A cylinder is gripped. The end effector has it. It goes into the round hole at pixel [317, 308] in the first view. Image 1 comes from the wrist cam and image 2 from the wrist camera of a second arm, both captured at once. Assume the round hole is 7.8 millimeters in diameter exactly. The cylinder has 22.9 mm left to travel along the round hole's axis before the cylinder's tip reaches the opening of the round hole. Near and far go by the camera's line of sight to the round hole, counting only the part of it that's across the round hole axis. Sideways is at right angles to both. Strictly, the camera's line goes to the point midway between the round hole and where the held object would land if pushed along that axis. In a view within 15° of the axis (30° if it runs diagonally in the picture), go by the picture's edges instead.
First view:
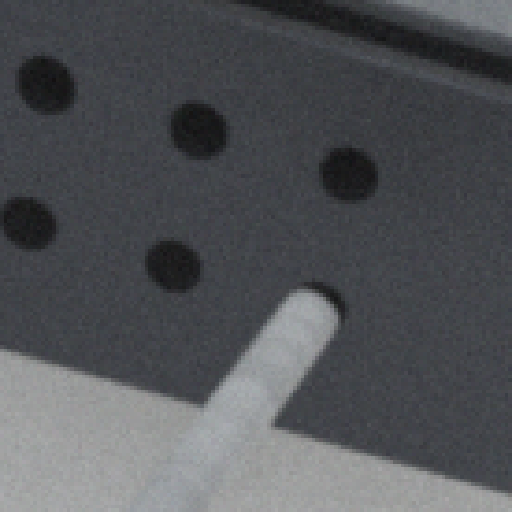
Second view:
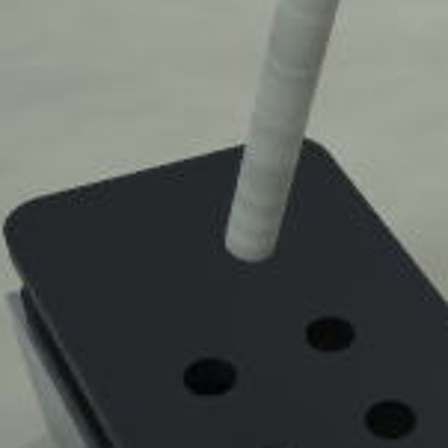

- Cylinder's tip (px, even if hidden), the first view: x=311, y=314
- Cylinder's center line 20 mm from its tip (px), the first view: x=241, y=409
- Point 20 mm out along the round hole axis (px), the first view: x=282, y=379
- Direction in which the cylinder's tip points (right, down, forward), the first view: [0.26, -0.55, 0.79]
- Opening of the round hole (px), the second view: x=330, y=334
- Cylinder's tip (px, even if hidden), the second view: x=249, y=244
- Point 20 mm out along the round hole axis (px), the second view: x=330, y=244
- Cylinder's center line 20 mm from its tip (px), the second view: x=273, y=144
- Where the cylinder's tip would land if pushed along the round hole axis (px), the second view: x=256, y=350
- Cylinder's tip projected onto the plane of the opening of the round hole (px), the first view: x=350, y=236
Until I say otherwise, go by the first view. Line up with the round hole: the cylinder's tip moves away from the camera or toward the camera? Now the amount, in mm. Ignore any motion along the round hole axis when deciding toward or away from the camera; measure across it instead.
Away, 11.7 mm
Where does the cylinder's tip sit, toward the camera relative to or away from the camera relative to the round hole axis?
Toward
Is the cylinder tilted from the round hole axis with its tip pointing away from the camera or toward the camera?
Toward
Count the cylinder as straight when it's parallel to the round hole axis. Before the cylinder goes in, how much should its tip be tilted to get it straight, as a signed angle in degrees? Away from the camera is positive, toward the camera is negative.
+10°
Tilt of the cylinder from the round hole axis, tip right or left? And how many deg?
Right, 6 deg
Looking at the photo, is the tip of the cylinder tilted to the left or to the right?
To the right.
